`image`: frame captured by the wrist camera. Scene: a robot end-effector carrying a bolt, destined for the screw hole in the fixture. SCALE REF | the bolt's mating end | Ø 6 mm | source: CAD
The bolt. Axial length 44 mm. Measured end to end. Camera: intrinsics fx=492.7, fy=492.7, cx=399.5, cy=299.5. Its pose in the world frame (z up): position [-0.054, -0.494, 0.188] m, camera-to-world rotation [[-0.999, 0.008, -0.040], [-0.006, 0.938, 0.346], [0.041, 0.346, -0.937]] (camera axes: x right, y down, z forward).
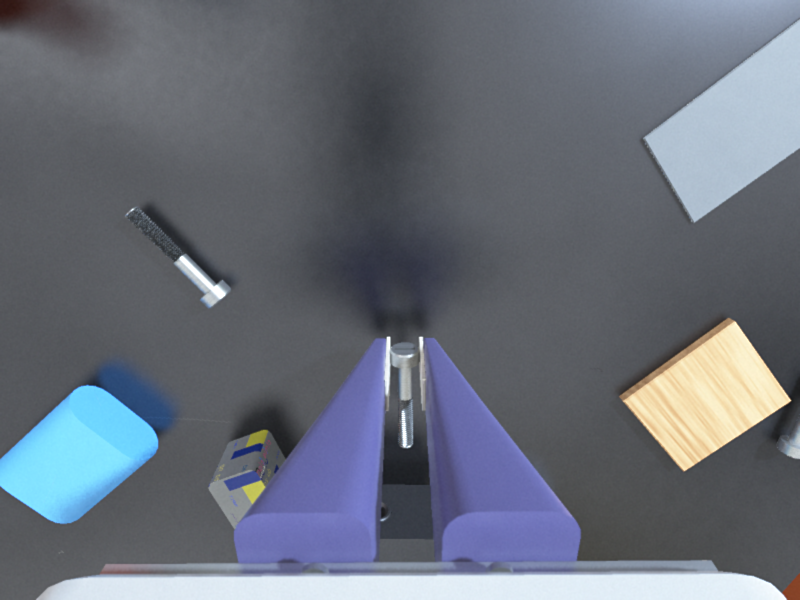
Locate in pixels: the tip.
(405, 443)
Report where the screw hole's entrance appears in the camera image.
(376, 509)
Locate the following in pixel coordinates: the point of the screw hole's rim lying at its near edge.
(376, 516)
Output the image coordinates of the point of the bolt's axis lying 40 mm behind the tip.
(404, 358)
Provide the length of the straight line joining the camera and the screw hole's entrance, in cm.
22.3 cm
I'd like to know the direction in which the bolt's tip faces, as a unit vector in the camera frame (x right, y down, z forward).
[0.01, 0.92, 0.39]
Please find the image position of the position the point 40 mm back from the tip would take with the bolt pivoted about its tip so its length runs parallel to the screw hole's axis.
(411, 355)
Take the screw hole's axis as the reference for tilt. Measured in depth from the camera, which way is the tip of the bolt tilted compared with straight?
Away from the camera
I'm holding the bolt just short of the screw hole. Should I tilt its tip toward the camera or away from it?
Toward the camera.
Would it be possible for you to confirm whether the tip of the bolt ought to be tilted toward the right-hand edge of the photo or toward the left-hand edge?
It ought to be tilted toward the left-hand edge.
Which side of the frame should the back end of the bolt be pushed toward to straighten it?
Right
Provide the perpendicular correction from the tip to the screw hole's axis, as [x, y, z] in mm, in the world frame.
[10.9, -0.5, 6.8]
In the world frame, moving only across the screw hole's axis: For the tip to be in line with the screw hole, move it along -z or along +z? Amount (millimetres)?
+z, 6.8 mm
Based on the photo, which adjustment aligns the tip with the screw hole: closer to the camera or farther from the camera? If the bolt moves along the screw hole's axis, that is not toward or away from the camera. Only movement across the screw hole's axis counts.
closer
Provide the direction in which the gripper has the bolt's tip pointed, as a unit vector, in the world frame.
[-0.02, 1.00, -0.05]
